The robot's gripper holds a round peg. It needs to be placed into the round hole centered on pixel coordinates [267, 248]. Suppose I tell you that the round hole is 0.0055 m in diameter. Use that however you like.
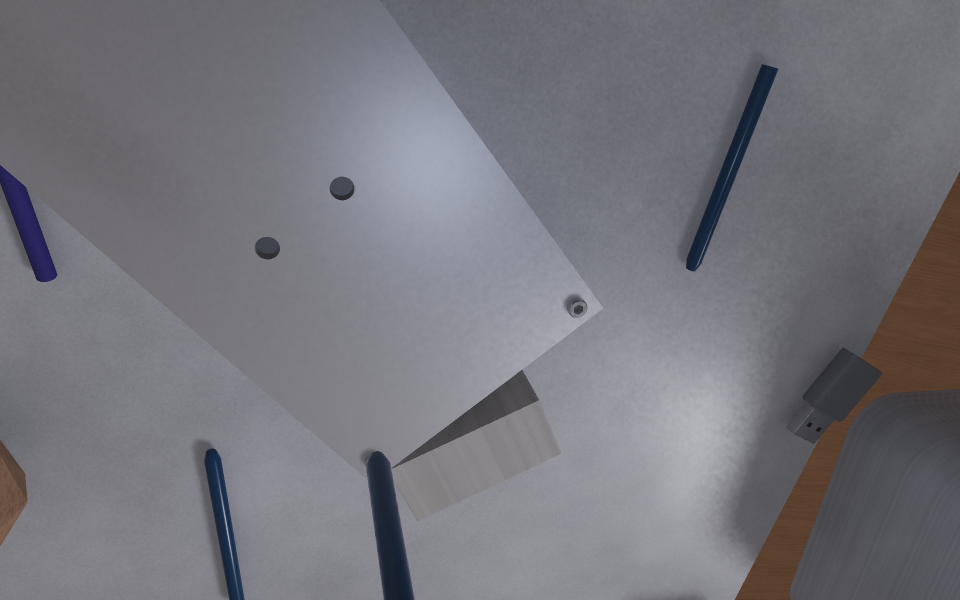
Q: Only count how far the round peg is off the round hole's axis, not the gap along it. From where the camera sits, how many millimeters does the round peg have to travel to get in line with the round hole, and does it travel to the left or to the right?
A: 18.9 mm, to the left

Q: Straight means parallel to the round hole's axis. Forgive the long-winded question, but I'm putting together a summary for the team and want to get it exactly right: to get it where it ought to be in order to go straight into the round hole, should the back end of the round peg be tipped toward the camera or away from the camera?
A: Toward

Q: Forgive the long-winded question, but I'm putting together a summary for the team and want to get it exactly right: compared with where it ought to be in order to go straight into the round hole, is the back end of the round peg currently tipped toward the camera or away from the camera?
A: Away

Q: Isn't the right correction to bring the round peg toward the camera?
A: Yes
